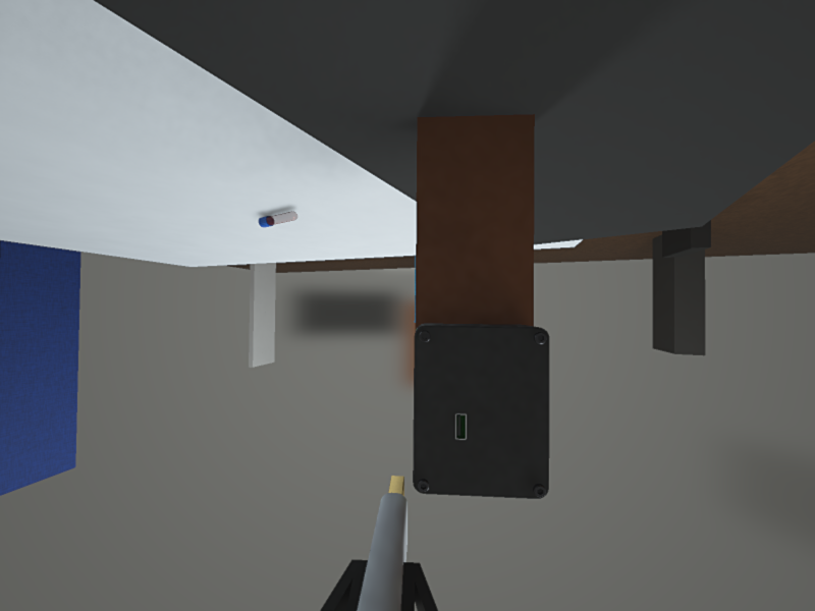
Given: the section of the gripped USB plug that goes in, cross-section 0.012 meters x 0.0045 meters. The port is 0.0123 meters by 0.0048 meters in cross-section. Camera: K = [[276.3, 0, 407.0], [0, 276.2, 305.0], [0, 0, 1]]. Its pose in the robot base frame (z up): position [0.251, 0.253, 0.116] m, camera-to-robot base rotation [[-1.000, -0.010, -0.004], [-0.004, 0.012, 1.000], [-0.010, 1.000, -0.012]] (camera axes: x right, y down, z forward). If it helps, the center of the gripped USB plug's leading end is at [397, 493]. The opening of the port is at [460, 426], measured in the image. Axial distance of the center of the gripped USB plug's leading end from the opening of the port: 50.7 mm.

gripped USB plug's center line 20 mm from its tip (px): [390, 546]
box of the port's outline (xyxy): [456, 414, 465, 438]
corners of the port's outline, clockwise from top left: [456, 414], [465, 414], [465, 438], [456, 438]
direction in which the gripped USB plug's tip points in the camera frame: [0.06, -0.02, 1.00]
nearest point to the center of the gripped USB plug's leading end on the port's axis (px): [482, 491]
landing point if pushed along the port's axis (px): [406, 428]
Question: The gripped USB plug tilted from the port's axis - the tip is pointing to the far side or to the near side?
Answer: near side
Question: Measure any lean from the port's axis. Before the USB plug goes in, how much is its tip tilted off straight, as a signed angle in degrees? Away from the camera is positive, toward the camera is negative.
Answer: -2°
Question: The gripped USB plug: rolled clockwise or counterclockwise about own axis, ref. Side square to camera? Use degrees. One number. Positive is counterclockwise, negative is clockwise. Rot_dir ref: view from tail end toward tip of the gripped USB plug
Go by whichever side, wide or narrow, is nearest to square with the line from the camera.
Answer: 7
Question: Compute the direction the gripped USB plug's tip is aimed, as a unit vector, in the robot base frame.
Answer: [-0.06, 1.00, -0.04]
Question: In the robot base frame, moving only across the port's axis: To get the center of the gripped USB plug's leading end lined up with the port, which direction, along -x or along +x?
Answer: -x
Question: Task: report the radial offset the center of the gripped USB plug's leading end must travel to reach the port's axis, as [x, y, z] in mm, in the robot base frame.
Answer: [-28.1, -1.6, -1.7]
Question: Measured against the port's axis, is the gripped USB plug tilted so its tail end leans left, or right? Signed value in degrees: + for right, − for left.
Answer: -1
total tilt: 2 deg
